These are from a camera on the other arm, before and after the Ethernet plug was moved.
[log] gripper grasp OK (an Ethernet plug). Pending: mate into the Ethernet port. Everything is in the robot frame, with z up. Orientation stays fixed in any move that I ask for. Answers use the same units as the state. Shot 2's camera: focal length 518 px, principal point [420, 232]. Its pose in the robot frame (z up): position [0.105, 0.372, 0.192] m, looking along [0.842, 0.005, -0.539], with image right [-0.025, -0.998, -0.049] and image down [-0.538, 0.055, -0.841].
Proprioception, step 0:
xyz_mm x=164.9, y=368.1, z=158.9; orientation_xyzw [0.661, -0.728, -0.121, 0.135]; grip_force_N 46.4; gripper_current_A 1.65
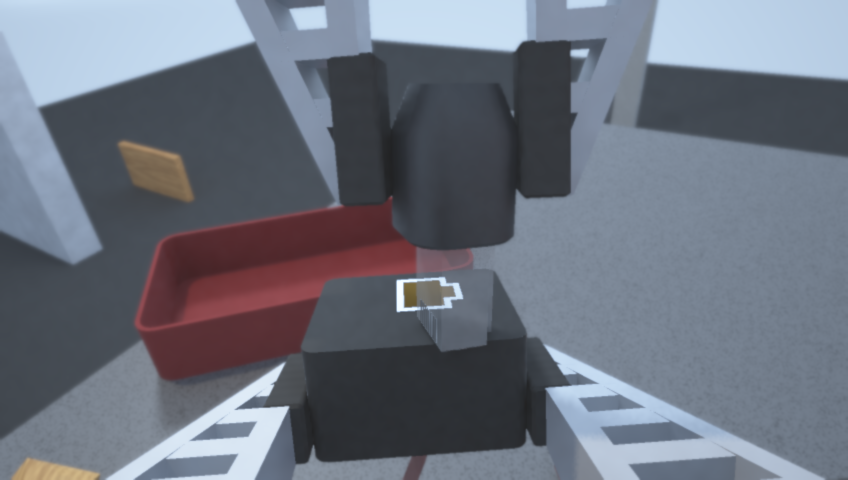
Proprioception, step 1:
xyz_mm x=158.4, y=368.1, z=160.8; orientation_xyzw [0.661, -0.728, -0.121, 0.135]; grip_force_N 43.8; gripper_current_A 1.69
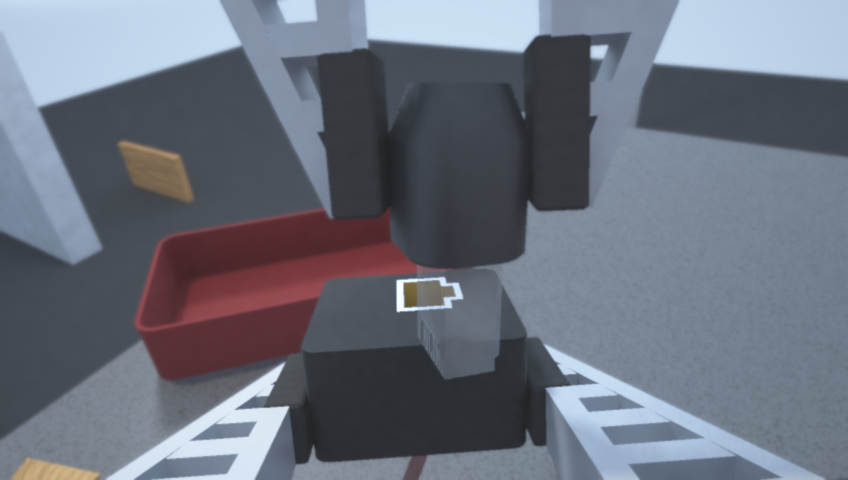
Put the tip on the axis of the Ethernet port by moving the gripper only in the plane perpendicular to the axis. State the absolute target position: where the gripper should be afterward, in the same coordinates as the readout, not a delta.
x=180.2, y=371.9, z=154.2

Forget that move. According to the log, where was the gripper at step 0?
x=164.9, y=368.1, z=158.9
